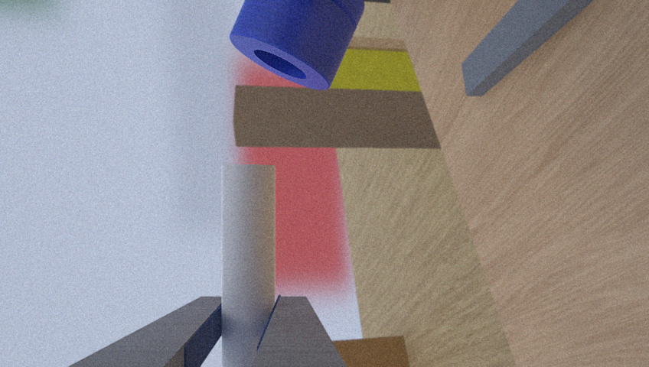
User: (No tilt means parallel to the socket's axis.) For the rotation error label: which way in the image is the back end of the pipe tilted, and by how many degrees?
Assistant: Right, 23°
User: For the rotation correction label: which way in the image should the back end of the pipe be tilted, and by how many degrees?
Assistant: Left, 23°
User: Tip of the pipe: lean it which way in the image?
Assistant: Right
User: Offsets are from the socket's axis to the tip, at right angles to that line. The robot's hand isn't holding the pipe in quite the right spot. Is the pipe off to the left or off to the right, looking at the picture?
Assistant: It's off to the right.
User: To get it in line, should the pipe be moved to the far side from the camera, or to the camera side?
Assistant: To the camera side, 4 mm.
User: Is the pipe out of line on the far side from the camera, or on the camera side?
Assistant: On the far side from the camera, 4 mm.
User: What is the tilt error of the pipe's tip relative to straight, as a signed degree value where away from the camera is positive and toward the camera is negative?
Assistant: +7°
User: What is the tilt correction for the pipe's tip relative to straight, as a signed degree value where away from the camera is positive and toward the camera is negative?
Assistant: -7°
